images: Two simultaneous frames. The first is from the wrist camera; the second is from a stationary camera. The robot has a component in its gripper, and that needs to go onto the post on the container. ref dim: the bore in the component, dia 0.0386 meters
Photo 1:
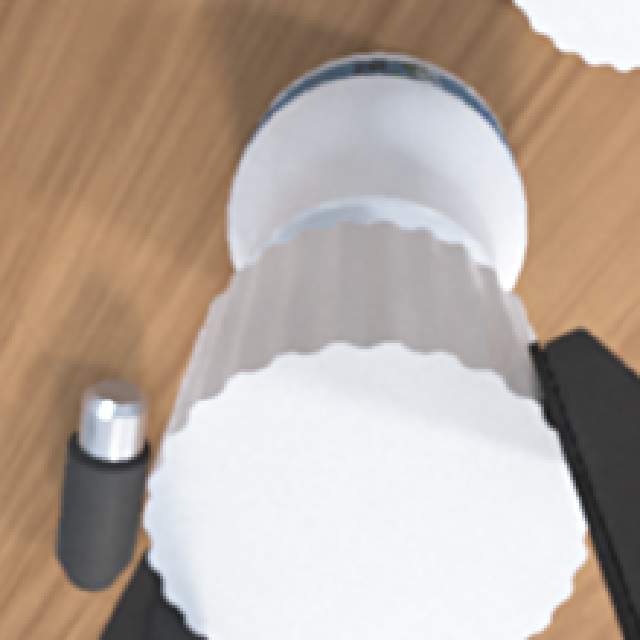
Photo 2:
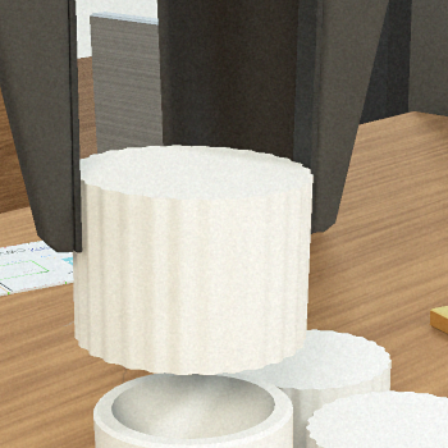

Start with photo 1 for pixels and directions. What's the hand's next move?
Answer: It's lined up and straight, so push it straight on.

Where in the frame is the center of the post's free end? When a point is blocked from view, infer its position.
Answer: (370, 329)

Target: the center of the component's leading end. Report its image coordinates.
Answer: (366, 382)

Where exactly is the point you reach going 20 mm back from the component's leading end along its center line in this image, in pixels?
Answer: (367, 475)

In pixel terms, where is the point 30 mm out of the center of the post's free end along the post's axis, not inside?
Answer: (362, 454)

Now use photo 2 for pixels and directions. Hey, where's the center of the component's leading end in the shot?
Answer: (191, 333)

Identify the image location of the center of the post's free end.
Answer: (193, 404)

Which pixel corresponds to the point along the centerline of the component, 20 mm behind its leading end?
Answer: (192, 229)

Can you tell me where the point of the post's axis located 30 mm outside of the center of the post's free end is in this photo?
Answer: (189, 253)

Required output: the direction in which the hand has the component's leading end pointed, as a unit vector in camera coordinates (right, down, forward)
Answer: [-0.05, 0.92, 0.38]

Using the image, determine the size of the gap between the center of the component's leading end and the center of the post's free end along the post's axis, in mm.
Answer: 14.5

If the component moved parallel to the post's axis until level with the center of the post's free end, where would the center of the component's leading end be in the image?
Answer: (193, 404)

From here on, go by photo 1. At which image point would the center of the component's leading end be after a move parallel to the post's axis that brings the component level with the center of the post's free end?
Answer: (370, 329)

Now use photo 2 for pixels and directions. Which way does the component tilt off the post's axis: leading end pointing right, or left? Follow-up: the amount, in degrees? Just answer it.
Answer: 2 degrees left
